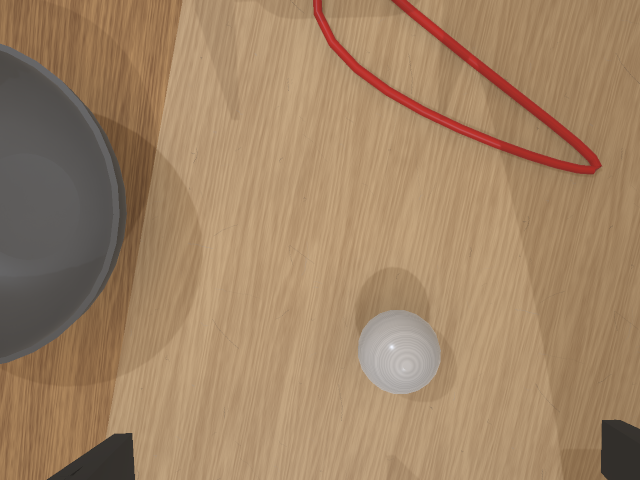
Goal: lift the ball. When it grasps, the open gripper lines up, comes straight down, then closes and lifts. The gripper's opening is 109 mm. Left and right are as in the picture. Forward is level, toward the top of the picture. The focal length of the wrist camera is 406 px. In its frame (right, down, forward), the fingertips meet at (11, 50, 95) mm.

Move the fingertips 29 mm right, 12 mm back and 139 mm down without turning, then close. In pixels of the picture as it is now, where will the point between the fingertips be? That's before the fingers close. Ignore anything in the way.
(389, 331)

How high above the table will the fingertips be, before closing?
17 mm

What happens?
It's held firmly, and lifts cleanly.

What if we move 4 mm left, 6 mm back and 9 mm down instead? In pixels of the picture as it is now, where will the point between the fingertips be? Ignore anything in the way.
(346, 455)

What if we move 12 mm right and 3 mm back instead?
(421, 465)

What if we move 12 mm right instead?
(421, 452)

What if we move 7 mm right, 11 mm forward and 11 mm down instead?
(391, 388)

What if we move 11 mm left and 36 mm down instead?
(318, 387)

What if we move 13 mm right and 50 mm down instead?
(386, 370)

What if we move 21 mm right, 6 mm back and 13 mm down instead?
(440, 445)

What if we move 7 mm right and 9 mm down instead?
(391, 432)
